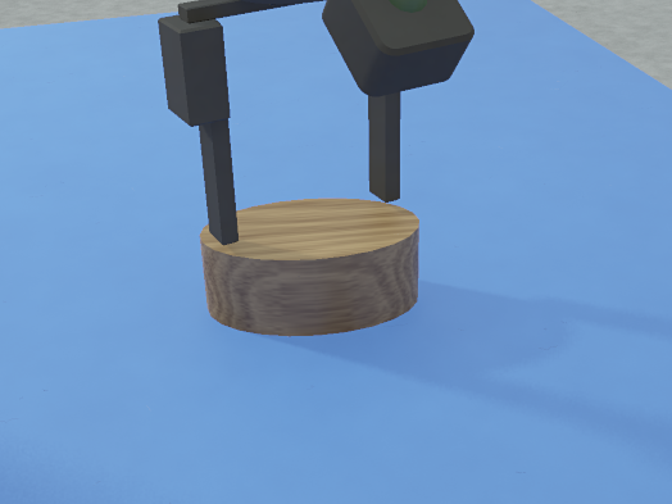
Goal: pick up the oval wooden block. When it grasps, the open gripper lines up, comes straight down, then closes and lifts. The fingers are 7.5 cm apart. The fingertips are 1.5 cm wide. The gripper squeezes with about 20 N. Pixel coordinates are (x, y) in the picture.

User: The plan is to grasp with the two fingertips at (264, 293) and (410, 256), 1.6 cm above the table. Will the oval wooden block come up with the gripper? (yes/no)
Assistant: no
